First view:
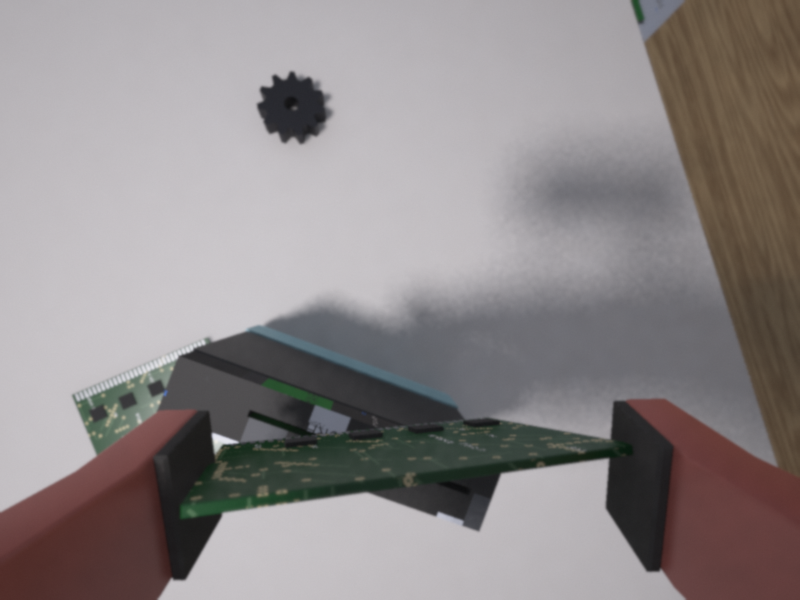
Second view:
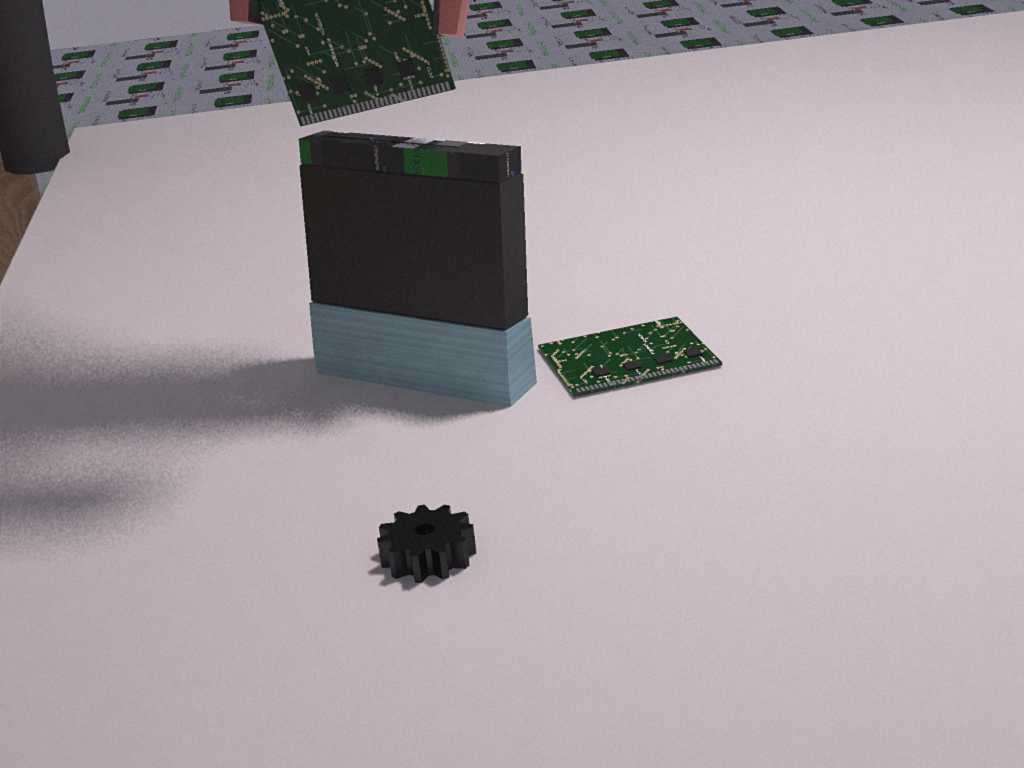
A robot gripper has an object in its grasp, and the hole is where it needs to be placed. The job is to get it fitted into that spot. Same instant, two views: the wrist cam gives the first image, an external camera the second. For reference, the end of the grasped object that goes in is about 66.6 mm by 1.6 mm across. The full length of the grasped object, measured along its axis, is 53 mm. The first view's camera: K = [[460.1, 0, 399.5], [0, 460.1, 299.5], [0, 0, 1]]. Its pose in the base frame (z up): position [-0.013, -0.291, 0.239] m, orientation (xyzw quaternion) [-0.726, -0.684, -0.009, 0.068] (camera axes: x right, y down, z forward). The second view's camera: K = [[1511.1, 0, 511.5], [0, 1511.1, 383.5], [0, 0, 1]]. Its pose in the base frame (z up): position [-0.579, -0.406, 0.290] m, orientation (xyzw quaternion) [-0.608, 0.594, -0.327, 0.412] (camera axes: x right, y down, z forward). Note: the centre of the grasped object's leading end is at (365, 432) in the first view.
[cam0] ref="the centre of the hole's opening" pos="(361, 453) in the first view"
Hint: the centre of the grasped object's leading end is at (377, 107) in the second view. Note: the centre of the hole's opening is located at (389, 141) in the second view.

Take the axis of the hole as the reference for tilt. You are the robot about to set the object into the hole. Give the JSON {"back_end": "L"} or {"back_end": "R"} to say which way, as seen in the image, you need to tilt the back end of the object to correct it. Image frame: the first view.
{"back_end": "L"}

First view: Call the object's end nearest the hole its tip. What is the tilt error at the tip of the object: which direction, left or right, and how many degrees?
Left, 12°

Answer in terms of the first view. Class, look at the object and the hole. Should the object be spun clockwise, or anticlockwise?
clockwise

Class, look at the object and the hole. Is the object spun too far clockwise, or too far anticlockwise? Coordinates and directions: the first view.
anticlockwise

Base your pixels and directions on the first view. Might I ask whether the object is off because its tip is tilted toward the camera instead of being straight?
No

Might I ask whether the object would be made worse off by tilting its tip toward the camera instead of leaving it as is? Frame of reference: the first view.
No

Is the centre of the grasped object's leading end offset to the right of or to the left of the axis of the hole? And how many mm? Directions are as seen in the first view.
right, 1 mm

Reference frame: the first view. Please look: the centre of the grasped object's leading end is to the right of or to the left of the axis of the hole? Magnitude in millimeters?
right, 1 mm

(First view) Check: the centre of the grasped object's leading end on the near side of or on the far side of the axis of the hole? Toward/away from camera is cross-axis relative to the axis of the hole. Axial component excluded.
near side

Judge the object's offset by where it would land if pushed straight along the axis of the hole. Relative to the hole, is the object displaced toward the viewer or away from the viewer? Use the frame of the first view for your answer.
Toward the viewer
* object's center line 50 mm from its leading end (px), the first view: (434, 471)
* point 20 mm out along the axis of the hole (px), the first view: (359, 482)
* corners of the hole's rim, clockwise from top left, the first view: (252, 410), (468, 487), (466, 494), (249, 417)
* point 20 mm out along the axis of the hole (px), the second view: (385, 93)
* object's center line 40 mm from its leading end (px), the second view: (345, 13)
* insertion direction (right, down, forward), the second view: [0.04, 0.93, 0.36]
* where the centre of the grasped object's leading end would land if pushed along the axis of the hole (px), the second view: (380, 146)
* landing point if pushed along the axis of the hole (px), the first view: (365, 415)

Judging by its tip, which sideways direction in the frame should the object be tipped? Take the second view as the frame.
Left

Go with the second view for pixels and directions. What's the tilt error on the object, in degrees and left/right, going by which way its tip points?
14° right
